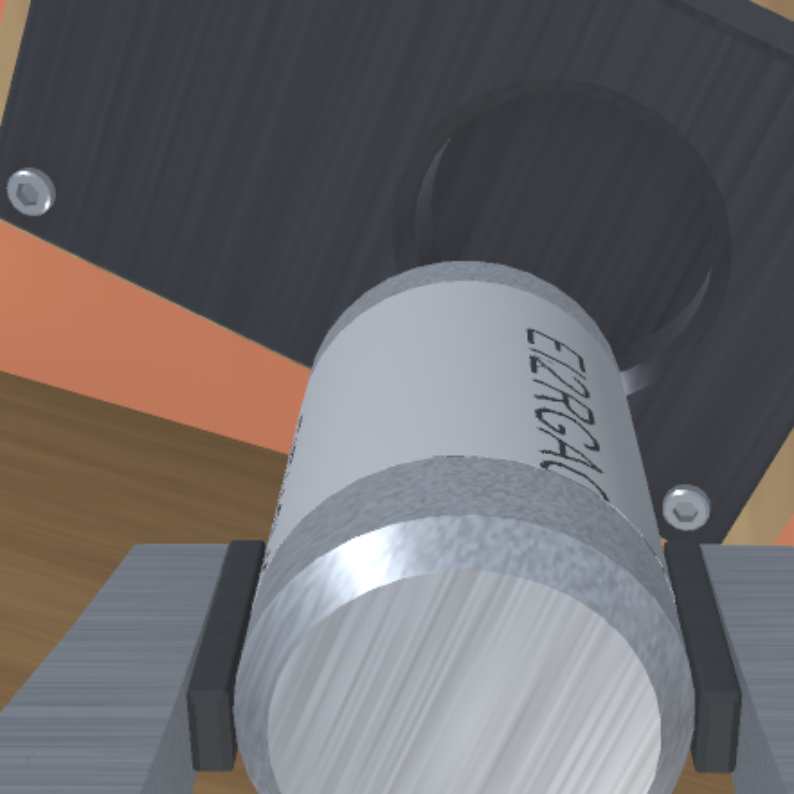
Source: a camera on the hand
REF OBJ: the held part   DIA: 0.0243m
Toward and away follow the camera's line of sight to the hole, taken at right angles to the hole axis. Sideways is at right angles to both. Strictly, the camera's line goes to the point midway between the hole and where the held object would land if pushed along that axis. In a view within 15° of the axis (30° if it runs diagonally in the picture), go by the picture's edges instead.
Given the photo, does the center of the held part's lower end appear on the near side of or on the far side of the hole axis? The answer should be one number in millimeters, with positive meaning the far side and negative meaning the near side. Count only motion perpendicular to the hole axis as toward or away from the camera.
-1.6
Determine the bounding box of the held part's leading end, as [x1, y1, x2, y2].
[334, 278, 595, 518]
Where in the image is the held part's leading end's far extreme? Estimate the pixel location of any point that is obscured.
[415, 509]
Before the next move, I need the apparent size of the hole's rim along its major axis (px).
305 px
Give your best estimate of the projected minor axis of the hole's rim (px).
283 px
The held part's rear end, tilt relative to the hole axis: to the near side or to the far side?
near side
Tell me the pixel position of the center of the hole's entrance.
[557, 249]
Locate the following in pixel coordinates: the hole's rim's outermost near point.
[625, 116]
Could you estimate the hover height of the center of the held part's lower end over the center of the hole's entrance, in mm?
38.6 mm
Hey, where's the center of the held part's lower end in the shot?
[465, 402]
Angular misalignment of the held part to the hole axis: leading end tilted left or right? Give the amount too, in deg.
left, 10°
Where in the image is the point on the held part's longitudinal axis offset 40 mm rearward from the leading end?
[464, 695]
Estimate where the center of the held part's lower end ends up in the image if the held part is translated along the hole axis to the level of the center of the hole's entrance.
[553, 230]
